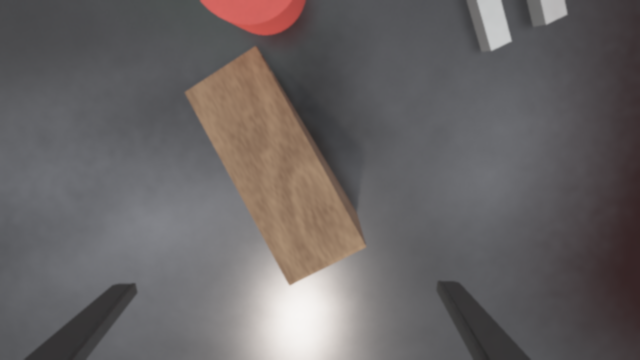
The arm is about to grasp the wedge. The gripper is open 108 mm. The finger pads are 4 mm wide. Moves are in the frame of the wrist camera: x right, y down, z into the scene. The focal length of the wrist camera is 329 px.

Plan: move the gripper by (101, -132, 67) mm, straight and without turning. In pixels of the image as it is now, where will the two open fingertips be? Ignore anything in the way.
(383, 14) and (573, 14)

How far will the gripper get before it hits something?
About 160 mm
